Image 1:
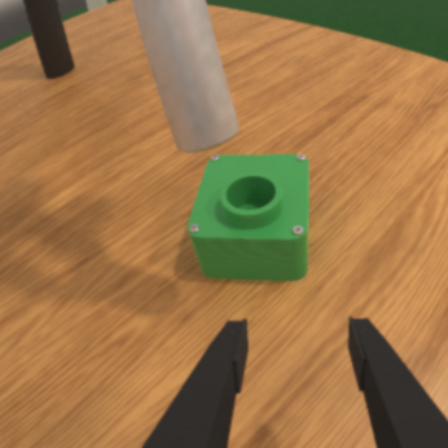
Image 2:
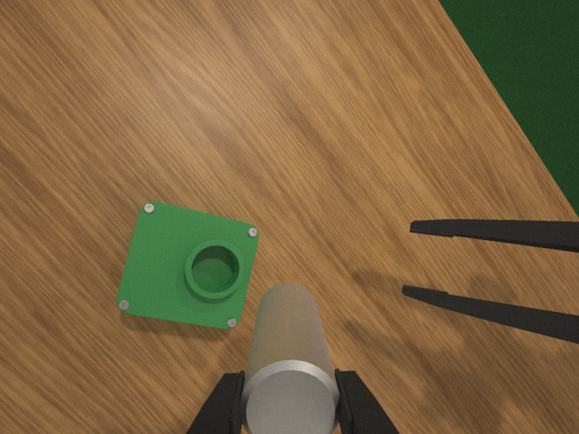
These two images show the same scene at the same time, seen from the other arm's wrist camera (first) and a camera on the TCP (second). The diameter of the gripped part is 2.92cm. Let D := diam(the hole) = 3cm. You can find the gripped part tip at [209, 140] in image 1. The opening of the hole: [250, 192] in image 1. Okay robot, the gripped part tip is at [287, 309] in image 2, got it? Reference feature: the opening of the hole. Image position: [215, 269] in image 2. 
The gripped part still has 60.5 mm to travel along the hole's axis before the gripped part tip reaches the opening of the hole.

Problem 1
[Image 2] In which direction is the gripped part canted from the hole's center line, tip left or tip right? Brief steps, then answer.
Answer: Tip at [287, 309]
50 mm back along its center line: [289, 354]
If it were straight, that would be at [324, 335]
The difference has a component of 33.8 px left
At about 2.52 px/mm, that's 33.8 / 2.52 = 13.4 mm
Its tail end leans asin(13.4 / 50) = 16° that way, so its tip points right
=> Right
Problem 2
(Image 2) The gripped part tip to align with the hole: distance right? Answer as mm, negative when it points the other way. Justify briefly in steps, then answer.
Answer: Tip at [287, 309], hole at [215, 269]
Gap along the axis ≈ 60.5 mm
Pushed straight in, it lands at [261, 291]
Its miss has a component of 45.8 px right
Scale that way ≈ 1.56 px/mm
Offset = 45.8 / 1.56 = 29.4 mm
=> -29.4
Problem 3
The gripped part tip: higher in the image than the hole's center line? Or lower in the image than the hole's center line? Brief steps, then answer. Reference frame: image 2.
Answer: Tip at [287, 309], hole at [215, 269]
Gap along the axis ≈ 60.5 mm
Pushed straight in, it lands at [261, 291]
Its miss has a component of 24.3 px toward the bottom of the picture
Scale that way ≈ 1.57 px/mm
Offset = 24.3 / 1.57 = 15.5 mm
=> Lower
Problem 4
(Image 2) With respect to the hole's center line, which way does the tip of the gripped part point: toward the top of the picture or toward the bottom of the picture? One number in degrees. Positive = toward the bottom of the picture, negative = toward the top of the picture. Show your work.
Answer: Tip at [287, 309]
50 mm back along its center line: [289, 354]
If it were straight, that would be at [324, 335]
The difference has a component of 18.4 px toward the bottom of the picture
At about 2.68 px/mm, that's 18.4 / 2.68 = 6.9 mm
Its tail end leans asin(6.9 / 50) = 8° that way, so its tip points toward the top of the picture
=> -8
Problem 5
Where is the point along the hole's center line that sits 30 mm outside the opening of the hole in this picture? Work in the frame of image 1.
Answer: [245, 151]
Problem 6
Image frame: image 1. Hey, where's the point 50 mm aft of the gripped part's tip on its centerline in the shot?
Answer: [176, 30]
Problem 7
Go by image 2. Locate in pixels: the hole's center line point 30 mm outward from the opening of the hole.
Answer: [221, 274]
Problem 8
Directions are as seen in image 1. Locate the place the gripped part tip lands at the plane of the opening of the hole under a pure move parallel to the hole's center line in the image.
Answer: [228, 232]
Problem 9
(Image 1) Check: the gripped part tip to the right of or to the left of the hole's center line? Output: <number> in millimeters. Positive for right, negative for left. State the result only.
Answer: -16.7
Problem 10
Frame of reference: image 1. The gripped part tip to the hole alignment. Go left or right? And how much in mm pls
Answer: Right, 16.7 mm
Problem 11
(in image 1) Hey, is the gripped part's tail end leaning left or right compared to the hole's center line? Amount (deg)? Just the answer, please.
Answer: Left, 7 deg
